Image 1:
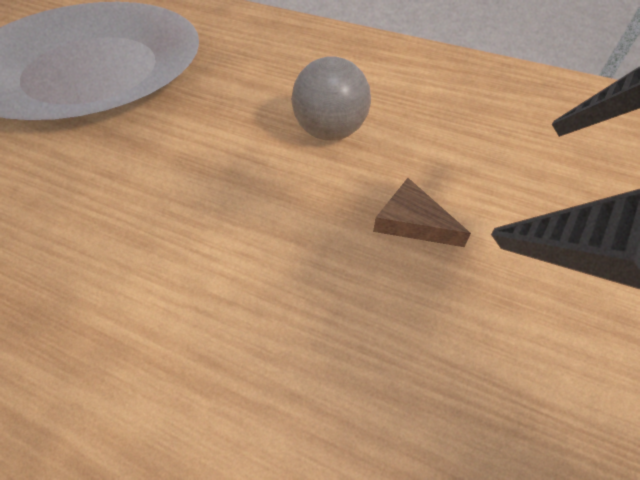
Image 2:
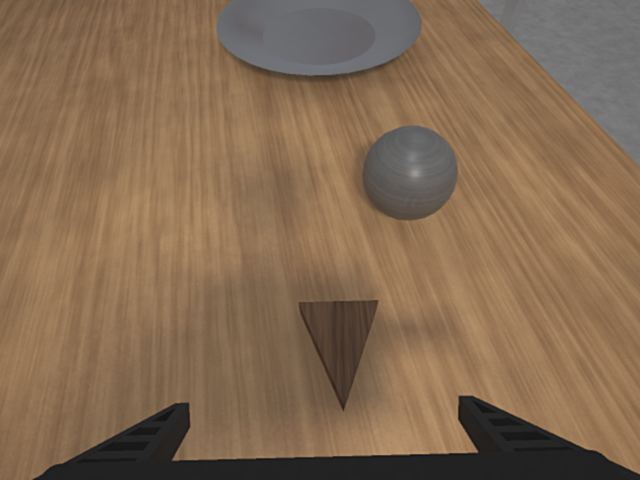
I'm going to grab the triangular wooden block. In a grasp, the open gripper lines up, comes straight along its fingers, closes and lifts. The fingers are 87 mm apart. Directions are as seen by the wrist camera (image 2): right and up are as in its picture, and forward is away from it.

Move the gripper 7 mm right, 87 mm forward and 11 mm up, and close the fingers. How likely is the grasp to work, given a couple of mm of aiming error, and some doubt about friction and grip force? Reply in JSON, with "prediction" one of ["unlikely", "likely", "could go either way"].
{"prediction": "could go either way"}

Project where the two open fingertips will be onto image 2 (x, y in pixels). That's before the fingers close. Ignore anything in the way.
(256, 322) and (413, 318)

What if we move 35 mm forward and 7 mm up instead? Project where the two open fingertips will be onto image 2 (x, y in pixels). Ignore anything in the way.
(218, 358) and (427, 353)

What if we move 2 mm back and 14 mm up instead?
(187, 372) and (460, 365)

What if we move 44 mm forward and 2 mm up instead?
(224, 364) and (421, 359)

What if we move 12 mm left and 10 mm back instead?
(137, 430) and (429, 422)

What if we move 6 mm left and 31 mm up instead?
(170, 319) and (439, 312)

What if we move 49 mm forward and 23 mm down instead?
(227, 414) and (418, 409)
